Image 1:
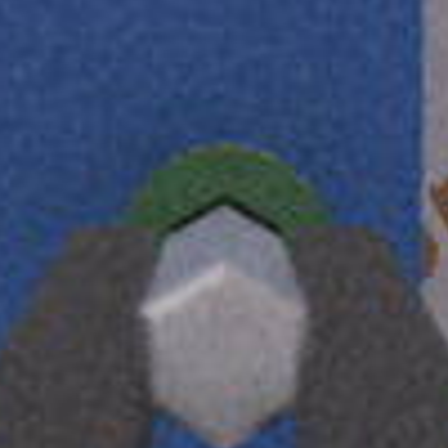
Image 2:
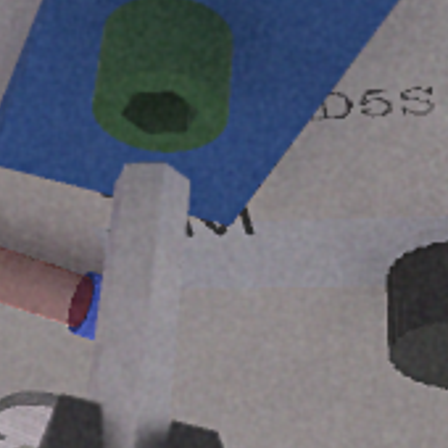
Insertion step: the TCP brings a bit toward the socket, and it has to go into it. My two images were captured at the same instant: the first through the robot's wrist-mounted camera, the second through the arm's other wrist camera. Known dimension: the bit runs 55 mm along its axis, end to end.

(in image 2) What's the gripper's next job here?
It's lined up and straight, so slide it straight in.
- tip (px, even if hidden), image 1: (224, 269)
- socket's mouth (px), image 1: (224, 259)
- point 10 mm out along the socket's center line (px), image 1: (224, 270)
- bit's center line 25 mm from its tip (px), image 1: (224, 302)
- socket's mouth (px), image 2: (159, 113)
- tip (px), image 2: (152, 178)
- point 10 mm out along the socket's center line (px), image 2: (153, 177)
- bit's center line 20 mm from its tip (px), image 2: (136, 322)
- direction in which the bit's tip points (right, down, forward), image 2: [0.13, -0.77, 0.62]
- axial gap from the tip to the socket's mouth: 10 mm
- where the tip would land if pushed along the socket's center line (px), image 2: (159, 113)
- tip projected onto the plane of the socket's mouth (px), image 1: (224, 259)
